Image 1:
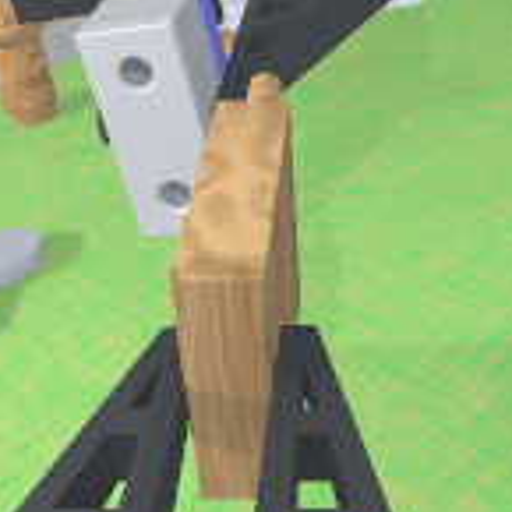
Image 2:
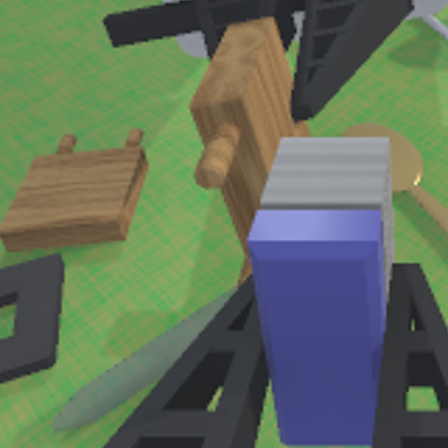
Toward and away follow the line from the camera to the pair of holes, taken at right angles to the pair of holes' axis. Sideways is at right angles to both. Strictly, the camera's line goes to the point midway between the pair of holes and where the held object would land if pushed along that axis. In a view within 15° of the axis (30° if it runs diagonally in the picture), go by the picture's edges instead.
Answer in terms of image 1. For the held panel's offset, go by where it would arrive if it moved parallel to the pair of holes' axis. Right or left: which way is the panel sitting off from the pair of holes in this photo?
right

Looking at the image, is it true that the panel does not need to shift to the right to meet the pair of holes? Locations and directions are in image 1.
Yes

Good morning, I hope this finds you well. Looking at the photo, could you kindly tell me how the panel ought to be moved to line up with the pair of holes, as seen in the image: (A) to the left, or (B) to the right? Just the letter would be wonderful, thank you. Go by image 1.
A

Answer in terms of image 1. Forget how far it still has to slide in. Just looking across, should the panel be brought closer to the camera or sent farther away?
farther away

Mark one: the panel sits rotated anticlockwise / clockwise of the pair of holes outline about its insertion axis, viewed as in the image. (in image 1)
clockwise

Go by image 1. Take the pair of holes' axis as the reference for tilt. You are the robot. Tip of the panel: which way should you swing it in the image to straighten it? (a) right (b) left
a

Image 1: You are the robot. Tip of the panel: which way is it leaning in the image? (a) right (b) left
b

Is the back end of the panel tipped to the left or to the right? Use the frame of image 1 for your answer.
right
